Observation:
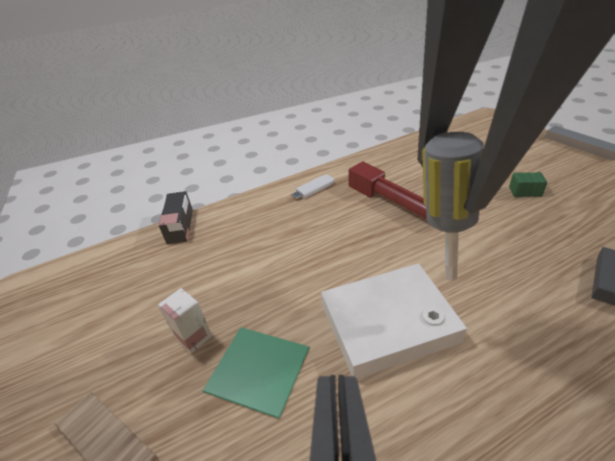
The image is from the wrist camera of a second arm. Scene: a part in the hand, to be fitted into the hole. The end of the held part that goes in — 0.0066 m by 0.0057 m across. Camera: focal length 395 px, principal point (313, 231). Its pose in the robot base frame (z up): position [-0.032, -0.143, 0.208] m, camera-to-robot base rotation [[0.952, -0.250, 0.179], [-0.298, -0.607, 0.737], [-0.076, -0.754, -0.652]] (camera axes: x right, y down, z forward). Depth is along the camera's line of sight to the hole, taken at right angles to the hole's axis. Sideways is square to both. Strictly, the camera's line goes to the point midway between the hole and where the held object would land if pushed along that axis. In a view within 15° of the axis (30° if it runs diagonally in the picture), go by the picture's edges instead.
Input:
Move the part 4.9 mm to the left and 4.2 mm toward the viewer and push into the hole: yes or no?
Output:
No. Tilt the part's rear end 8.0° to the right and 4.9° toward the viewer, pivoting on its leading end. Twist it 7.6° clockwise, as seen from its rear end. Then make that move, and slide it straight in.
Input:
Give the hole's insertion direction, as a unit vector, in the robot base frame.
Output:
[0.00, 0.00, -1.00]
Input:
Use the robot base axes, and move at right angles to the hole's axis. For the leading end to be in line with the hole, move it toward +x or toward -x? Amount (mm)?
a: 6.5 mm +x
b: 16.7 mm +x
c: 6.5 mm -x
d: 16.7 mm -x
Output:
c
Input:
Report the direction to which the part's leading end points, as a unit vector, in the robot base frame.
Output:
[0.05, -0.15, -0.99]
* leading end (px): (451, 277)
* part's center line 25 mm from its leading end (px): (451, 239)
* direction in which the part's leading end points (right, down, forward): [0.17, 0.82, 0.54]
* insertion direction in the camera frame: [0.08, 0.75, 0.65]
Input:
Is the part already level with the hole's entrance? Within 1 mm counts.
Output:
no
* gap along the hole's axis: 29.5 mm
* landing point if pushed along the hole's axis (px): (443, 312)
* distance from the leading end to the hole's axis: 6.5 mm
